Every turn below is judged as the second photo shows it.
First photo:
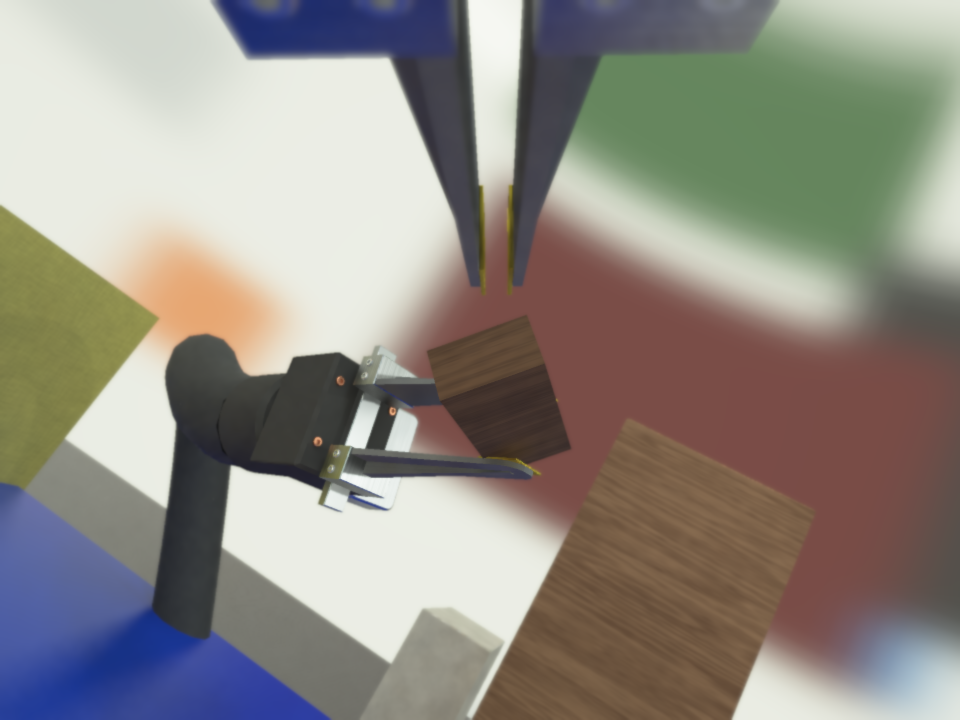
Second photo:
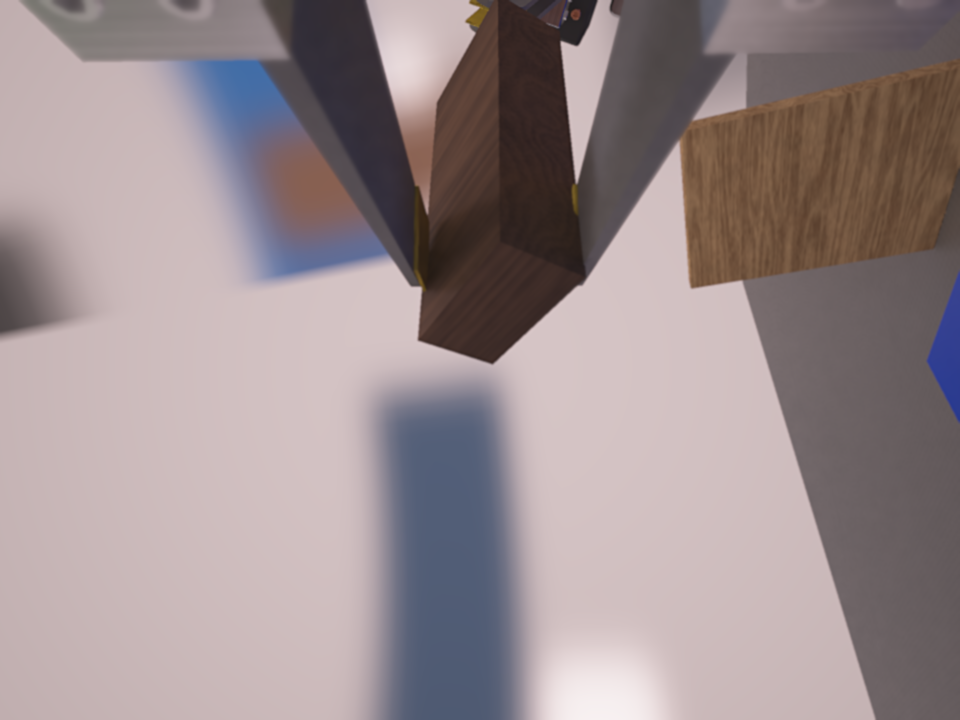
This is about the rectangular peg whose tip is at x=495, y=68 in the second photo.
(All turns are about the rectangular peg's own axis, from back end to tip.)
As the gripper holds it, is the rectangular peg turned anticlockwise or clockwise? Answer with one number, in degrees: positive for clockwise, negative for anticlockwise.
31

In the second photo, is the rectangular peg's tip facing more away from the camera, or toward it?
Away
